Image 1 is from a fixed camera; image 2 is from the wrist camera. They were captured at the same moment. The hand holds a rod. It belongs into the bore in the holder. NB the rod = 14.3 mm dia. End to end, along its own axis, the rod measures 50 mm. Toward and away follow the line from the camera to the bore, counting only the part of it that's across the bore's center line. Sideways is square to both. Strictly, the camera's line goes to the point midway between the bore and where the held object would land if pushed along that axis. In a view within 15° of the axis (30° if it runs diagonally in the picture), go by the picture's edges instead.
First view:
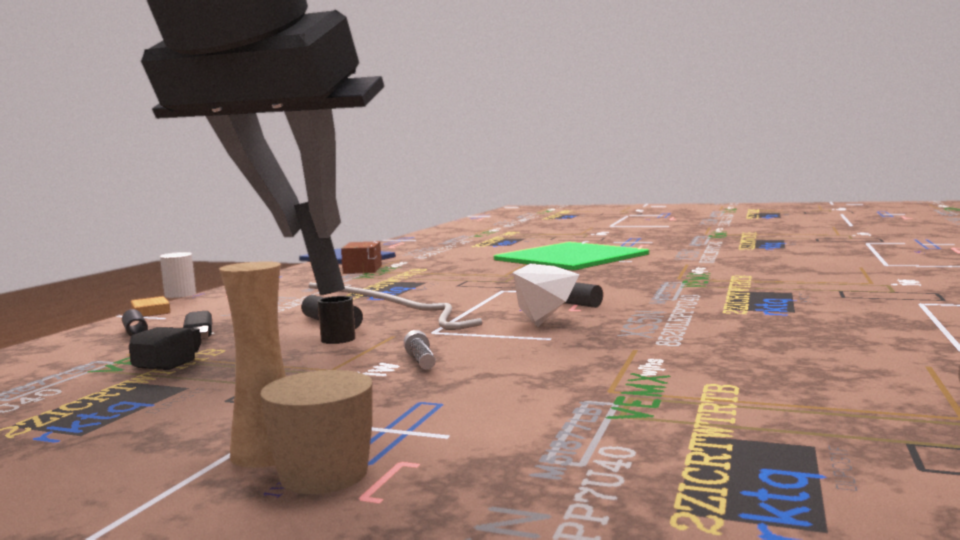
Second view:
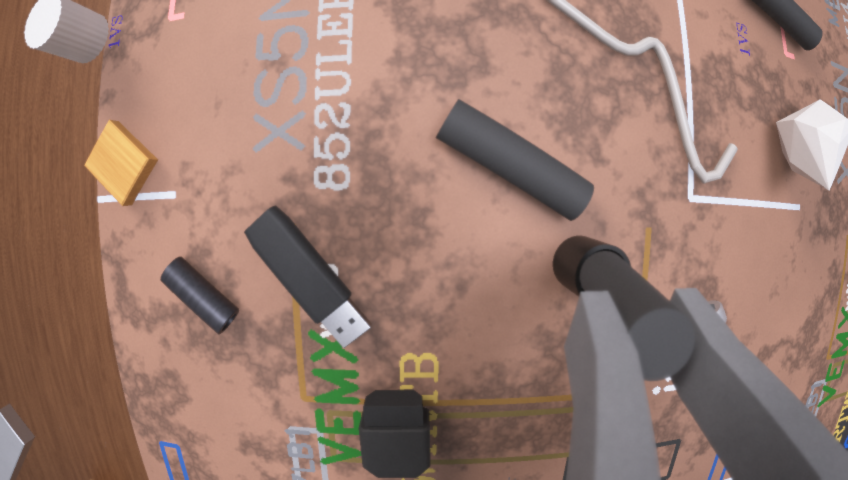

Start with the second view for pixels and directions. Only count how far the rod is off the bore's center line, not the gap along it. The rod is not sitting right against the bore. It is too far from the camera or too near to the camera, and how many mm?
Too near to the camera, by 2.2 mm.
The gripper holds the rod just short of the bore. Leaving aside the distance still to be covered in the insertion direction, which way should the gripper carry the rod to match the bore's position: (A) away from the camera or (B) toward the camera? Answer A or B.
A
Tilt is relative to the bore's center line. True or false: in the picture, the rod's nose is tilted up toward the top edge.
True
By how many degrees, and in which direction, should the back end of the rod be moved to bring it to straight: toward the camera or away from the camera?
9°, away from the camera
